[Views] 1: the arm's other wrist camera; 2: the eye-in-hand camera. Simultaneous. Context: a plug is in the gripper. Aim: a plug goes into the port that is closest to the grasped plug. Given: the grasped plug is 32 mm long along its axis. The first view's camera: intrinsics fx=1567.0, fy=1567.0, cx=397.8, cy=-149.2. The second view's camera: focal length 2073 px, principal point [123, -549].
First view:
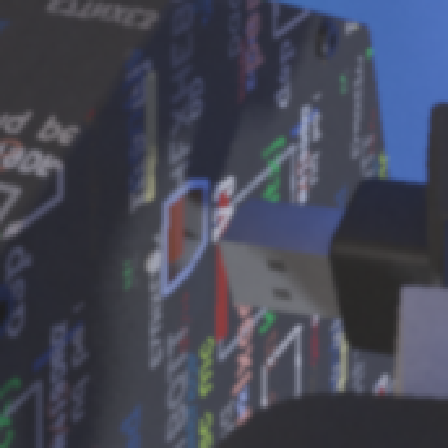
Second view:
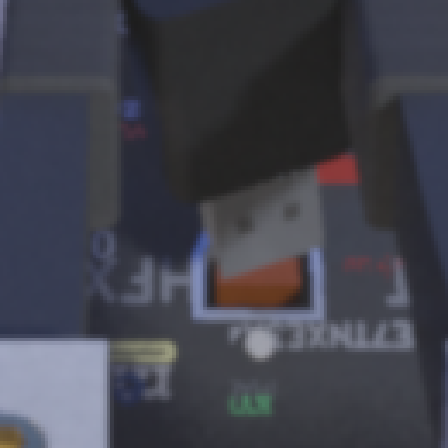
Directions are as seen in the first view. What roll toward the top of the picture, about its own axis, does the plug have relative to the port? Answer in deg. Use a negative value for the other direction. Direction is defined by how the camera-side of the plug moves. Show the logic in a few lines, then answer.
Across its tip, its midline runs from [224, 272] to [253, 219]
Matched to the port, that would run from [222, 262] to [255, 229]
So it's rolled about 18° toward the bottom of the picture
Answer: -18
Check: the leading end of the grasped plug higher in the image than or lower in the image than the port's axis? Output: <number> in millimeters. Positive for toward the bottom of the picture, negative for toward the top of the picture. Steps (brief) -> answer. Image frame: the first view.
Tip at [239, 245], port at [185, 230]
Gap along the axis ≈ 6.0 mm
Pushed straight in, it lands at [183, 233]
Its miss has a component of 3.2 px toward the bottom of the picture
Scale that way ≈ 10.58 px/mm
Offset = 3.2 / 10.58 = 0.3 mm
Answer: 0.3
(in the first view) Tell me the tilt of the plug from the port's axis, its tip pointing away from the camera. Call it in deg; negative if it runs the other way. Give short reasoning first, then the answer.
Tip at [239, 245]
10 mm back along its center line: [335, 258]
If it were straight, that would be at [335, 266]
The difference has a component of 1.2 px nearer to the camera
At about 3.37 px/mm, that's 1.2 / 3.37 = 0.4 mm
Its back end leans asin(0.4 / 10) = 2° that way, so its tip points further from the camera
Answer: 2
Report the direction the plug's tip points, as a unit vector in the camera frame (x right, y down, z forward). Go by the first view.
[-0.94, -0.04, 0.33]
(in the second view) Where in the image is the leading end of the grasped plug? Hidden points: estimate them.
[258, 224]
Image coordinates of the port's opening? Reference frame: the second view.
[257, 265]
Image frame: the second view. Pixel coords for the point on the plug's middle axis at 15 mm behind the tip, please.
[241, 99]
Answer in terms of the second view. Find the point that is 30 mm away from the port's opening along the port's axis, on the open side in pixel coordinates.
[256, 12]
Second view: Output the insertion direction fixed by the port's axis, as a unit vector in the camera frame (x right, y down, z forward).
[0.04, 0.81, 0.58]
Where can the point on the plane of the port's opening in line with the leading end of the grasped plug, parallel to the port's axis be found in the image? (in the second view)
[258, 270]
